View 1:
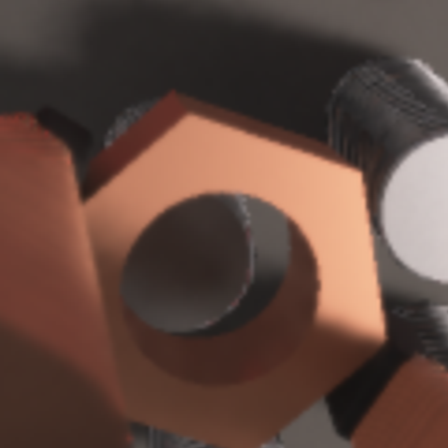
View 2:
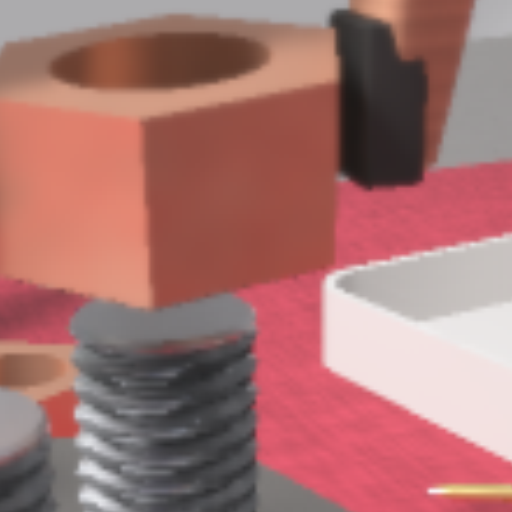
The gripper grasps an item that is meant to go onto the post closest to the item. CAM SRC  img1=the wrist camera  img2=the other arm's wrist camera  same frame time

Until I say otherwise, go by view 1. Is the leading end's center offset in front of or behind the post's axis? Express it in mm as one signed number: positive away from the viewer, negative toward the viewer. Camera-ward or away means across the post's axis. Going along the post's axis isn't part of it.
-3.5
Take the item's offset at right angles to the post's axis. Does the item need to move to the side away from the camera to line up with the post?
Yes
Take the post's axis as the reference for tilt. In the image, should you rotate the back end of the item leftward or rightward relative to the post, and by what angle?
Leftward, 5°
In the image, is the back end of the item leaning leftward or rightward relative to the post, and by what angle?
Rightward, 5°
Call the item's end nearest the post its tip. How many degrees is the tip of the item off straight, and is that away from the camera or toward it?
3°, away from the camera
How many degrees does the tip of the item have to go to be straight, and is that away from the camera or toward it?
3°, toward the camera
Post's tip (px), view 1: (174, 259)
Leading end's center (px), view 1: (199, 251)
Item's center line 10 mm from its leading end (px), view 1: (211, 273)
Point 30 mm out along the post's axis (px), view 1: (183, 348)
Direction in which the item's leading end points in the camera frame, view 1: [-0.07, -0.24, 0.97]
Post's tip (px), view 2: (162, 312)
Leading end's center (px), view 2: (168, 236)
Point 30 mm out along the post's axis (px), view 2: (151, 8)
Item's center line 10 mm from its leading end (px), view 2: (163, 135)
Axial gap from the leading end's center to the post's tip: 9.2 mm
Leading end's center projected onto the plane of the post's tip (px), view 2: (171, 325)
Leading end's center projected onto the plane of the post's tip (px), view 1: (196, 228)
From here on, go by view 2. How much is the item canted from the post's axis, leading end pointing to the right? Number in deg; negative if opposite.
1
